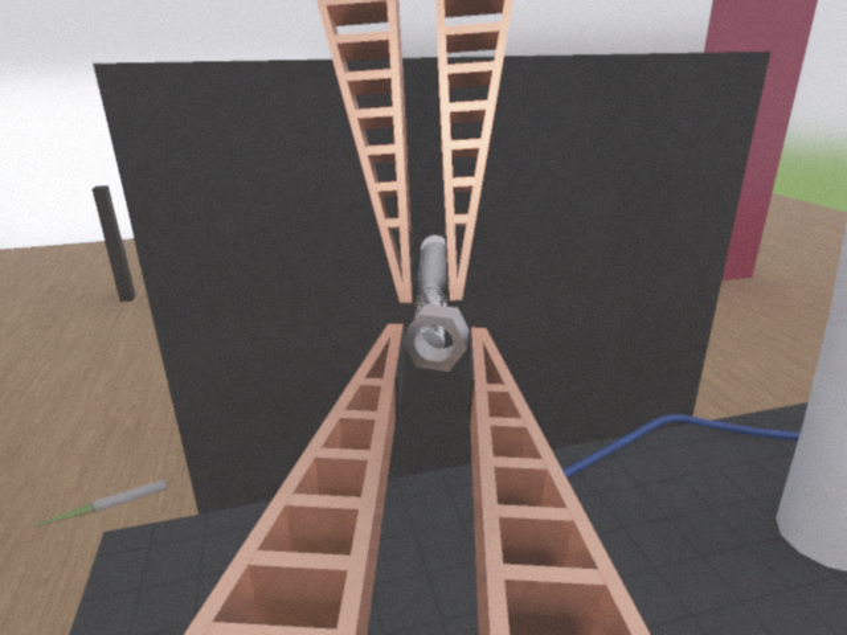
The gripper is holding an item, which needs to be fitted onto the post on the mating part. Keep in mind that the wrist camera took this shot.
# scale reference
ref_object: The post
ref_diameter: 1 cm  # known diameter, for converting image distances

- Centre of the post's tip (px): (428, 344)
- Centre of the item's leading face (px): (440, 331)
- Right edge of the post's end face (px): (444, 345)
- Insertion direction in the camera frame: [0.04, -0.43, 0.90]
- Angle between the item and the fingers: 13 degrees
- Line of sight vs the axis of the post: 28 degrees
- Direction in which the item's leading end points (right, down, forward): [0.22, -0.36, 0.90]
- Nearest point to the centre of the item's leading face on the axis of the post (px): (427, 351)
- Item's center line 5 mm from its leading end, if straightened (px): (439, 339)
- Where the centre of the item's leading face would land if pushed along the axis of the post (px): (440, 325)
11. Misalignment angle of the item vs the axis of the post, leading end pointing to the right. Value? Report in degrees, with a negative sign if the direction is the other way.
11
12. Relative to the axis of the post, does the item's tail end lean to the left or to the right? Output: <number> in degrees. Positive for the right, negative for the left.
-11
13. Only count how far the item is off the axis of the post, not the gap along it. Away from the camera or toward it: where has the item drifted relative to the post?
Toward it
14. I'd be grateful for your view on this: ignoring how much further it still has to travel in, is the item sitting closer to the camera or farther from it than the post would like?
closer
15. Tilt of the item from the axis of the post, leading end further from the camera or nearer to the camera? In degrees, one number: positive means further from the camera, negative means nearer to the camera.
3
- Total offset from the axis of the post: 7 mm
